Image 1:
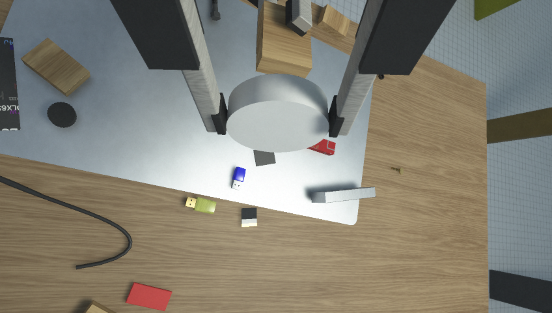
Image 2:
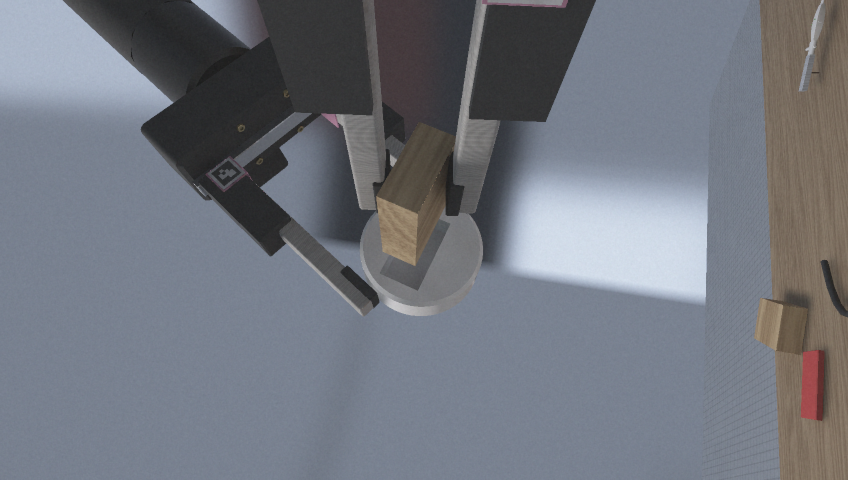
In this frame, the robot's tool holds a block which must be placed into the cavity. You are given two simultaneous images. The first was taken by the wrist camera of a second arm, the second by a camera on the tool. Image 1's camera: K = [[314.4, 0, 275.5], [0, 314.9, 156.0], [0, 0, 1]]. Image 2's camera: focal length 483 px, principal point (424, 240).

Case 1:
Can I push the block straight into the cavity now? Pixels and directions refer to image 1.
Yes. It's lined up and straight, so slide it straight in.
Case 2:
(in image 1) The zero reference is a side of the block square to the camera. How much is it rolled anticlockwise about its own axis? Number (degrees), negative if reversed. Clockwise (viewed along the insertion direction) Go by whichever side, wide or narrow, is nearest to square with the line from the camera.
20
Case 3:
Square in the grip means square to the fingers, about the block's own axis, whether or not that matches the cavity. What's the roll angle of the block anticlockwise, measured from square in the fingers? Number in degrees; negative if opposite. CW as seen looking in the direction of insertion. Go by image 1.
-23
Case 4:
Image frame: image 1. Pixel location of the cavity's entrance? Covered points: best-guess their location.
(282, 102)
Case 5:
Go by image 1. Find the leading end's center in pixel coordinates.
(283, 69)
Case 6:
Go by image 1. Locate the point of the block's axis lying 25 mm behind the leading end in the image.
(283, 42)
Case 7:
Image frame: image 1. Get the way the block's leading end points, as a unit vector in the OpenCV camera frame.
[-0.01, 0.91, -0.42]
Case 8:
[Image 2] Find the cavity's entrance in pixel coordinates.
(415, 247)
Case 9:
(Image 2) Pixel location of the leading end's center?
(415, 226)
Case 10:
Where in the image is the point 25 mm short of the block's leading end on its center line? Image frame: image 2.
(416, 200)
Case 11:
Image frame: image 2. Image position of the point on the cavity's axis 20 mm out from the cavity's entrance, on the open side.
(416, 231)
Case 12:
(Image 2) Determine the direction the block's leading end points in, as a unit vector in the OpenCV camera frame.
[-0.03, 0.40, 0.92]
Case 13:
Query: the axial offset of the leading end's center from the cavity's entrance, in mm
26.9
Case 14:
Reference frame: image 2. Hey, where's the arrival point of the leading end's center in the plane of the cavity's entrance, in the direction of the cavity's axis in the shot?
(415, 249)
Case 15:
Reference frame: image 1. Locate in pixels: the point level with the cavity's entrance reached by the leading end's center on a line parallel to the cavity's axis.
(283, 103)
